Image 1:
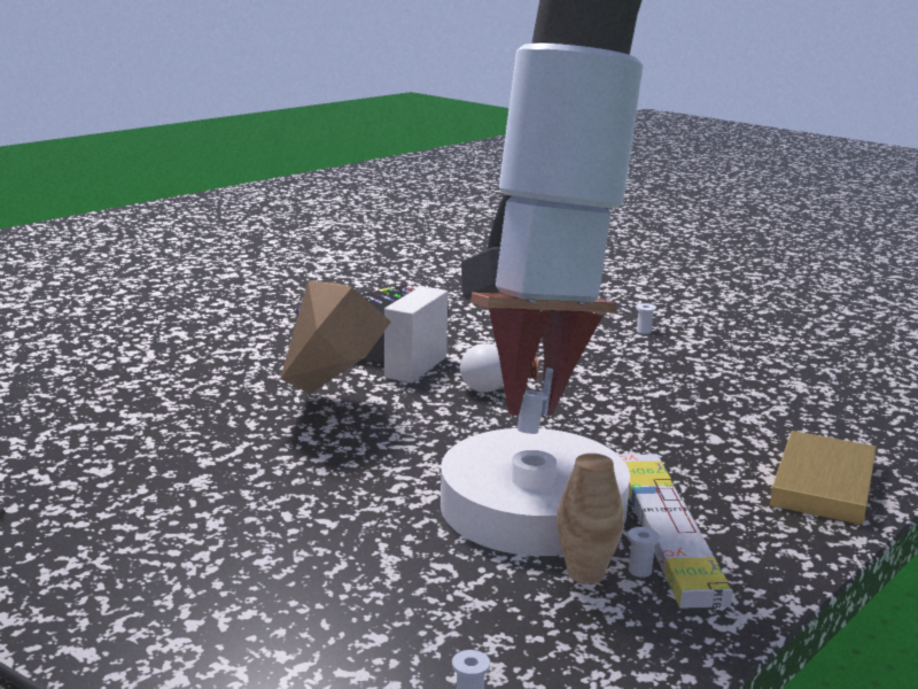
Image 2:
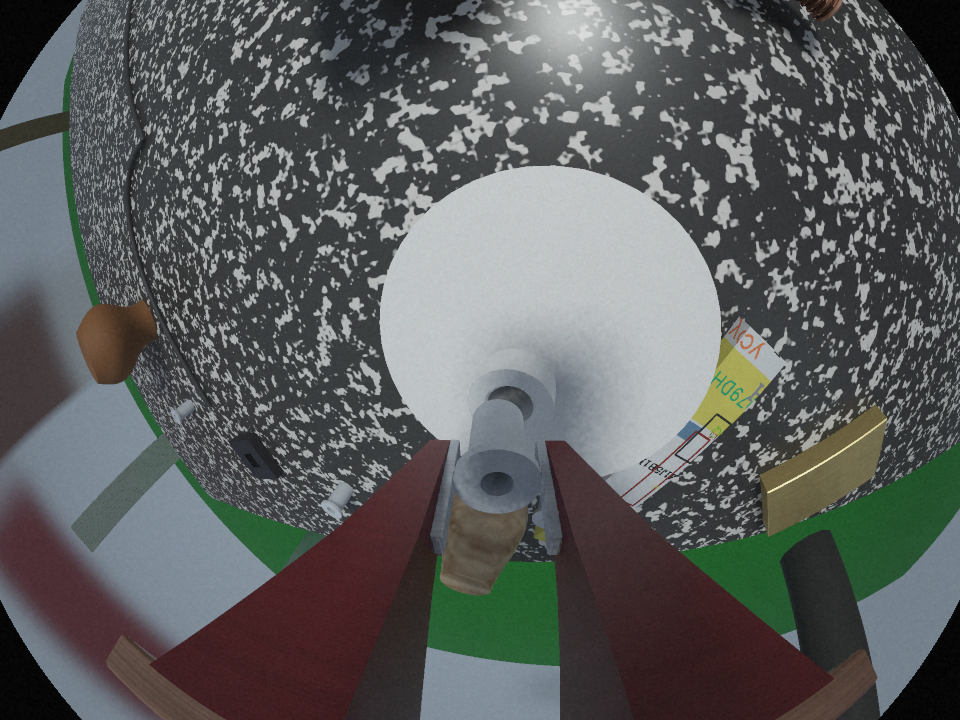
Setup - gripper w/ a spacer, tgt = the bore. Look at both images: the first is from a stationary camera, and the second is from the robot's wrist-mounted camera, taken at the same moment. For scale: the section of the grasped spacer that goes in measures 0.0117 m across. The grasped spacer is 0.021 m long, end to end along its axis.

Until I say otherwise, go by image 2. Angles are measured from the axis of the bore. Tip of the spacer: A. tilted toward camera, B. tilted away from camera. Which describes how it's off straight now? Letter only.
B
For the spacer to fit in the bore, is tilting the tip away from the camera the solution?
No
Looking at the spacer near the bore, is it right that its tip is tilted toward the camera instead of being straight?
No
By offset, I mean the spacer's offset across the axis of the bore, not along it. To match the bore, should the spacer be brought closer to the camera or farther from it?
Farther
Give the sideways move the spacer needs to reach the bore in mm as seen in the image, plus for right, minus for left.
+2 mm
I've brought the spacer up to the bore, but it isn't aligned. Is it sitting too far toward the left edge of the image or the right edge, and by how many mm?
The left edge, 2 mm
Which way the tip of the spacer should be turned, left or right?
It should be turned to the right.
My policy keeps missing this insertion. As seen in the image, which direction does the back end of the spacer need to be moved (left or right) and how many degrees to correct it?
Left, 9 degrees
